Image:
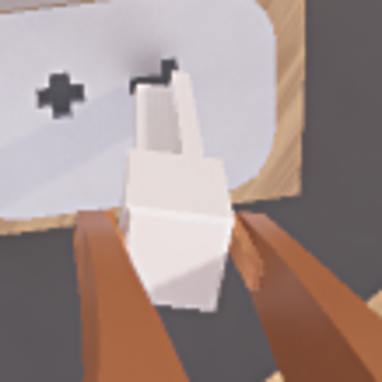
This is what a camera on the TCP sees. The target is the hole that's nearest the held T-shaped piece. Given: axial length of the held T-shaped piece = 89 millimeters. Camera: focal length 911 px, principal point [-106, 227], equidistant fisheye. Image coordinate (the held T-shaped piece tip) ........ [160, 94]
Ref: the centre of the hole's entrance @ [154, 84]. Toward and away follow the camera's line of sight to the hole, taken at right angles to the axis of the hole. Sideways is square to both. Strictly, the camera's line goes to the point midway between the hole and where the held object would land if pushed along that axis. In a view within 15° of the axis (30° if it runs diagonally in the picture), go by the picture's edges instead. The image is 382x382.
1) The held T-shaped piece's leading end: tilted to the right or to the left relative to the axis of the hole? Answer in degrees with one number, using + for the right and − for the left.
8
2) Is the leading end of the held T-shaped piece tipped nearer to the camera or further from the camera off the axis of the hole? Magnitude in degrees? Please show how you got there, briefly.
Leading end at [160, 94]
50 mm back along its center line: [166, 171]
If it were straight, that would be at [214, 185]
The difference has a component of 33.7 px nearer to the camera
At about 4.0 px/mm, that's 33.7 / 4.0 = 8.4 mm
Its rear end leans asin(8.4 / 50) = 10° that way, so its leading end points further from the camera
Answer: further, 10°
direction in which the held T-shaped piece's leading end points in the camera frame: [0.24, -0.45, 0.86]
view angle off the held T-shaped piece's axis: 19°
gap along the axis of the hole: 7.5 mm
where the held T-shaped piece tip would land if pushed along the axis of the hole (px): [154, 83]
